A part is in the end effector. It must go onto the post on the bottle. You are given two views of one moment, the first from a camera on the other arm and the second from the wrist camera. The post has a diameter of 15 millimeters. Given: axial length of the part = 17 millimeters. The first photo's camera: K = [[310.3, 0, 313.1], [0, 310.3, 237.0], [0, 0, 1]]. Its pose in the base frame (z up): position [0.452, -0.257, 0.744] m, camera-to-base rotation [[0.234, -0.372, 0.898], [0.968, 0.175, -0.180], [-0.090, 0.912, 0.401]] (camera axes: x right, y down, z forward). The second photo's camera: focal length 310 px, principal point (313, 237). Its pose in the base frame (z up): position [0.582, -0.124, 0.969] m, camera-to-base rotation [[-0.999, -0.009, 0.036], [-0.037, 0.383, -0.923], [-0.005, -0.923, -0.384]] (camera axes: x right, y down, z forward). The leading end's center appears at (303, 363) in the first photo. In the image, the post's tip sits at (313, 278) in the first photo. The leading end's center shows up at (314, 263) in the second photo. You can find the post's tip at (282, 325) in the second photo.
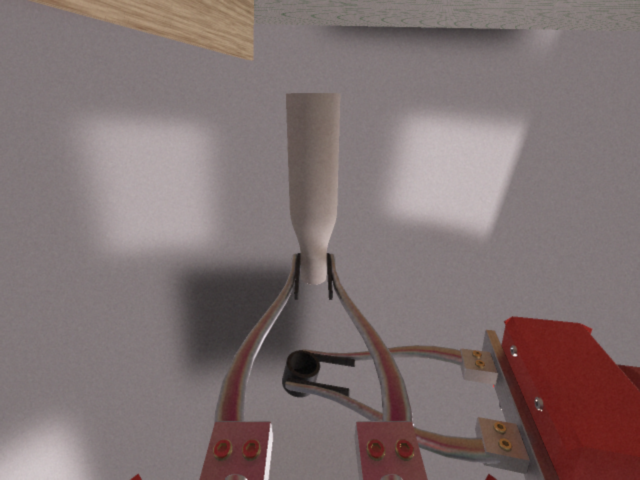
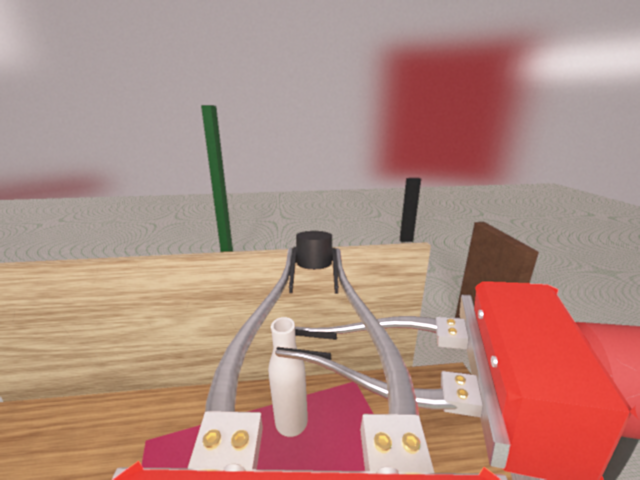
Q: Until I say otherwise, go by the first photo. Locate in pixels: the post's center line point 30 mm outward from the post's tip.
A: (313, 319)

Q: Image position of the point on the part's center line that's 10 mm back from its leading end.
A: (300, 374)

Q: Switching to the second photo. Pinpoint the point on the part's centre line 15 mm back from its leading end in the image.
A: (314, 238)

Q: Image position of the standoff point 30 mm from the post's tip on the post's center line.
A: (279, 287)

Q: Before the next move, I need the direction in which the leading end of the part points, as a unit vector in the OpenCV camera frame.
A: [0.00, 0.96, 0.26]

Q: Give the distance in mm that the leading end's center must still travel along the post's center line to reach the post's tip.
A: 46.2 mm

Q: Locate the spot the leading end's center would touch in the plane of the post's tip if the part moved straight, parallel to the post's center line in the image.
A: (315, 324)

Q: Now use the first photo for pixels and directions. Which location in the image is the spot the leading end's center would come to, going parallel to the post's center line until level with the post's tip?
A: (302, 297)

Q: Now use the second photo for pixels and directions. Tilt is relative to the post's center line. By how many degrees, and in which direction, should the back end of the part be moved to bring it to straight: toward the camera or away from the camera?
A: 12°, toward the camera

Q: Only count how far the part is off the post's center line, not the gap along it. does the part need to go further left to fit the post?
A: yes

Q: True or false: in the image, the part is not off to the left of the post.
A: True

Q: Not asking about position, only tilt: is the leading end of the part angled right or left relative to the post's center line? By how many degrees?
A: Left, 2°

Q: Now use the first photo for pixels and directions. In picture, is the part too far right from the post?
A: No

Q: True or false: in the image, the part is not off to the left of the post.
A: False

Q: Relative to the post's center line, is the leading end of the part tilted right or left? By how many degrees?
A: Right, 12°

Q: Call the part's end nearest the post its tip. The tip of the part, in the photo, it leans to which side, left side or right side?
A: right
